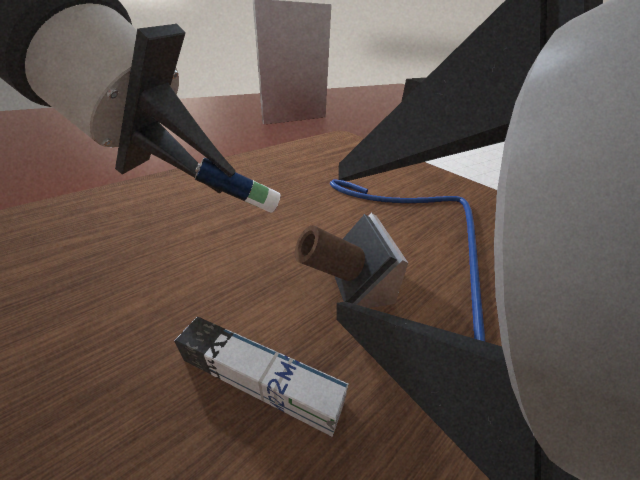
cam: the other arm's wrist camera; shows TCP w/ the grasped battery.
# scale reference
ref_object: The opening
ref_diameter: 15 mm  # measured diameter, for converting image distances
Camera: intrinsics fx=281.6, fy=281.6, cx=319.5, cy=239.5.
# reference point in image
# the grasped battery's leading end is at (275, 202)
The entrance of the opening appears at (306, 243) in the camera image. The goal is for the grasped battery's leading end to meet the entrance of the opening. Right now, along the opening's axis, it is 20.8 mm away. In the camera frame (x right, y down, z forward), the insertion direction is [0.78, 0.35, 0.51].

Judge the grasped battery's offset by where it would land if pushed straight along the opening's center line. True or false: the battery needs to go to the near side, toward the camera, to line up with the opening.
True
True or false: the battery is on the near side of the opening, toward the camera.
False
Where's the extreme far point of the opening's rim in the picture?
(301, 241)
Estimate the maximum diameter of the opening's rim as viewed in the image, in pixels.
24
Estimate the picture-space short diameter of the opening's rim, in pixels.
11
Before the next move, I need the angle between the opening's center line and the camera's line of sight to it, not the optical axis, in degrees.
61
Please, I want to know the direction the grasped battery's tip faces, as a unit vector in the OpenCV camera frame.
[0.81, 0.34, 0.49]
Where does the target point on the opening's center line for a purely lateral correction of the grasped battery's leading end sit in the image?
(277, 231)
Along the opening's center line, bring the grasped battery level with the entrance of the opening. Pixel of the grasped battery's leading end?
(300, 215)
